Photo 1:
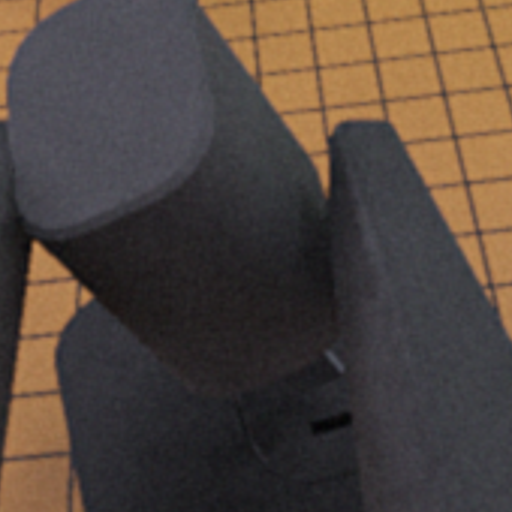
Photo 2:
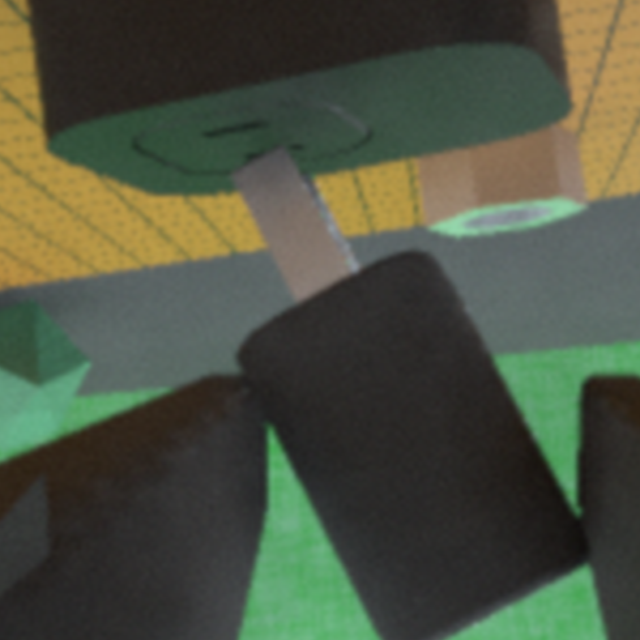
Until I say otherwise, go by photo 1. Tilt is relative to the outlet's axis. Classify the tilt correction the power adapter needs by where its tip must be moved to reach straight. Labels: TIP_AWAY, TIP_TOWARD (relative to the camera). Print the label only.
TIP_TOWARD
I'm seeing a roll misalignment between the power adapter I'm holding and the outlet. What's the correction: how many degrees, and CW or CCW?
6° CCW
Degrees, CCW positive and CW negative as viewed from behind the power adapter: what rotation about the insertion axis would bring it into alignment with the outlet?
6°
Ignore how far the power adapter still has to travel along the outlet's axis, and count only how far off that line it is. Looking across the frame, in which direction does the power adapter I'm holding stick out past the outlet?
To the left.
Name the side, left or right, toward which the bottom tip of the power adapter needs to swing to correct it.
left
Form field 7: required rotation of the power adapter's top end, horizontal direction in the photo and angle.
Right, 20°
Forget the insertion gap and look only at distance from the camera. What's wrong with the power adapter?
Too far from the camera.
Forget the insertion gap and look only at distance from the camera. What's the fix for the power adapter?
Move it toward the camera.
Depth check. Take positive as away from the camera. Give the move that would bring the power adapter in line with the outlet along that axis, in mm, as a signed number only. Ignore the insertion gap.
-4.4
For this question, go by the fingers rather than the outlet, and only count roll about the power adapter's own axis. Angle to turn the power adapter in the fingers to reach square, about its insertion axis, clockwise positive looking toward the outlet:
+9°
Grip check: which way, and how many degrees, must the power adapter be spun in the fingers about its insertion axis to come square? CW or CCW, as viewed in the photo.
CW 9°
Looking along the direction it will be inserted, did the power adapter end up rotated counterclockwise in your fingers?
Yes
